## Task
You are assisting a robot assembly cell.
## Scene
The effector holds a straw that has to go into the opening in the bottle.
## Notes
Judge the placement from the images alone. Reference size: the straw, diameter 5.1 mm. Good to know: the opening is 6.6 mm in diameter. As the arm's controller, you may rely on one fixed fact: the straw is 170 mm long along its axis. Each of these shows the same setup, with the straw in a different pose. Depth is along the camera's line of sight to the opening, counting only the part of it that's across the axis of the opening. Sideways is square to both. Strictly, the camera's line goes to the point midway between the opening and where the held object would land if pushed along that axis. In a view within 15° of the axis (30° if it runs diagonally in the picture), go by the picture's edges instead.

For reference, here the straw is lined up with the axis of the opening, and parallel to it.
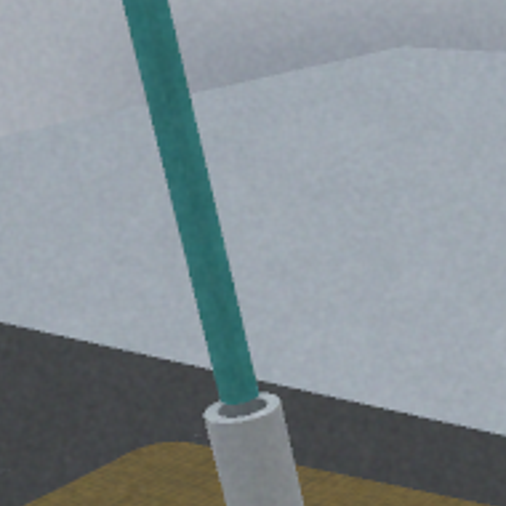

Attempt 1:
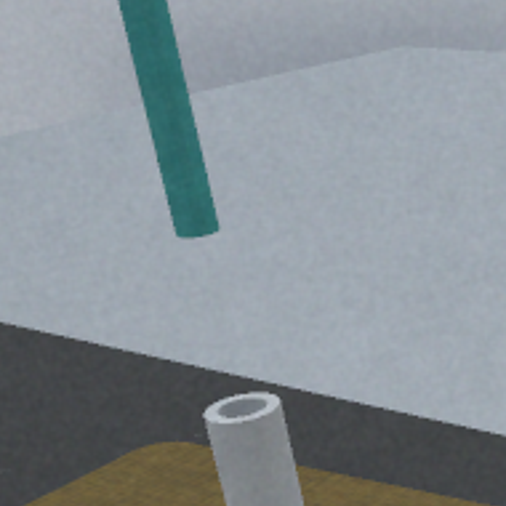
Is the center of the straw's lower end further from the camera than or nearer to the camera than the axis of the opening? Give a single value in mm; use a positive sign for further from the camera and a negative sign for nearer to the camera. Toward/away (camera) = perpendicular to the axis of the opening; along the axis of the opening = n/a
-9.2
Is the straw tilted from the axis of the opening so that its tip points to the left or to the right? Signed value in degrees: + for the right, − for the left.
0.0

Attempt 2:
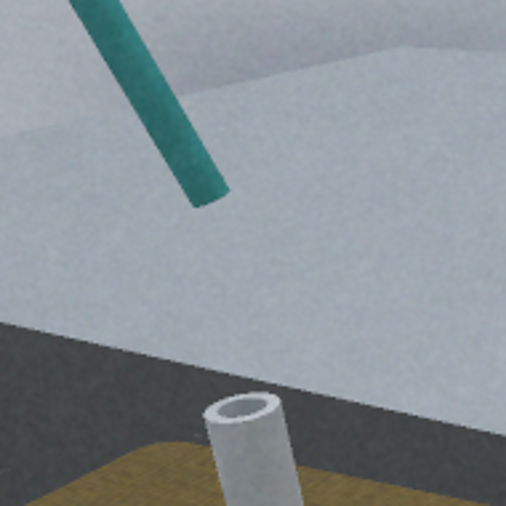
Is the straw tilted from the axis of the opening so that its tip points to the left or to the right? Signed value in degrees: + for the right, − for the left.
16.7
